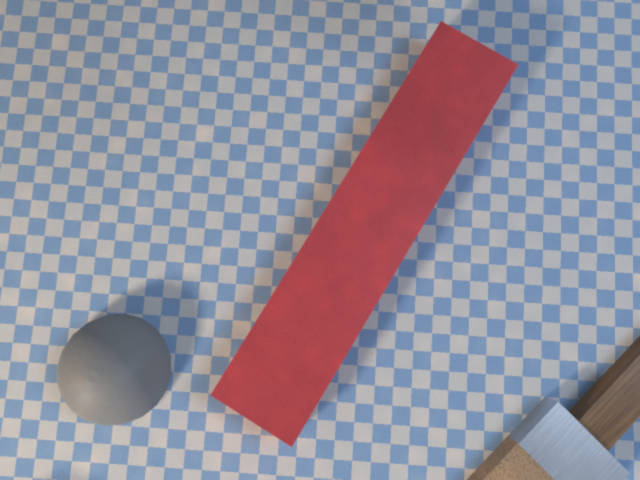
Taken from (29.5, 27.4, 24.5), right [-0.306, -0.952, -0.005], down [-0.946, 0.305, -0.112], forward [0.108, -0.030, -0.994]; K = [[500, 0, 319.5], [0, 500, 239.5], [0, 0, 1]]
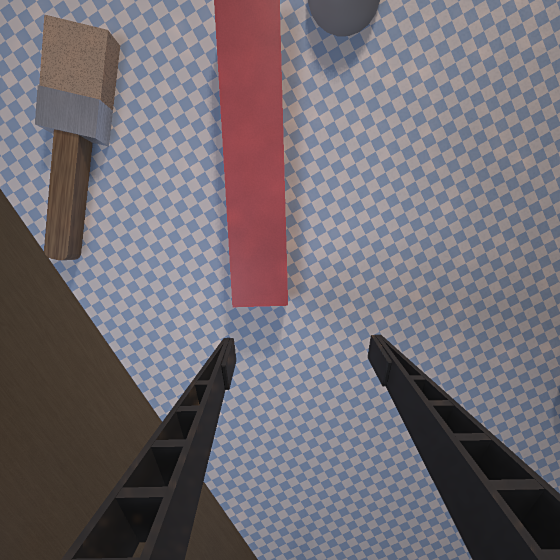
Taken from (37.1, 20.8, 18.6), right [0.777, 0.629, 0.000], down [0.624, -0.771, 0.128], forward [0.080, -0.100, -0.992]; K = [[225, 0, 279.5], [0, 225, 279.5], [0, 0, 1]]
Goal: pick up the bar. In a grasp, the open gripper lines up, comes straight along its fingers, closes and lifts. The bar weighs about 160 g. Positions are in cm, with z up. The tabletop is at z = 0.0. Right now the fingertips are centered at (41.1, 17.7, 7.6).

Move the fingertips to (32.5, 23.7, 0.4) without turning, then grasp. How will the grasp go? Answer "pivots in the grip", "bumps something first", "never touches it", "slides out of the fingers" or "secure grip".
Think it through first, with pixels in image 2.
Open fingertips: (212, 185) and (300, 182)
Their height above the table: 0.4 cm
Way in: clear.
The fingers overlap it by 2.0 cm from their tips.
Width at the pads: 4.1 cm
Once gripped, the pads press on it head-on.
Weight: about 160 g
Center of mass: (255, 169)
The pads can hold that.
Answer: secure grip

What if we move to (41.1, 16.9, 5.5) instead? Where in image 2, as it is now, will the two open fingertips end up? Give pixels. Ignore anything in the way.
(234, 343) and (346, 340)

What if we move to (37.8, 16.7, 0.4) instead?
(214, 296) and (296, 294)

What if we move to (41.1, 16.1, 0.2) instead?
(241, 325) and (321, 323)

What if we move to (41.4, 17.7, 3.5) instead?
(250, 326) and (348, 323)
